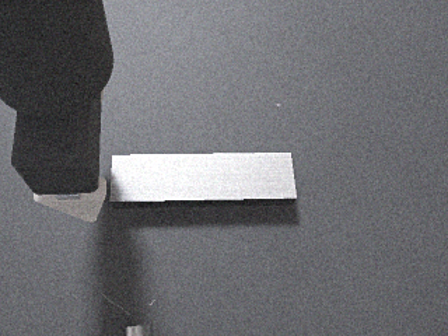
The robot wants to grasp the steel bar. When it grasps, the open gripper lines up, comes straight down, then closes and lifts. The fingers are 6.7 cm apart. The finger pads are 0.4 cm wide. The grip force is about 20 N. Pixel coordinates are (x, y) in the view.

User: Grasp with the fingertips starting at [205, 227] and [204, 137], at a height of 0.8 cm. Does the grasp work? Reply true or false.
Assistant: true
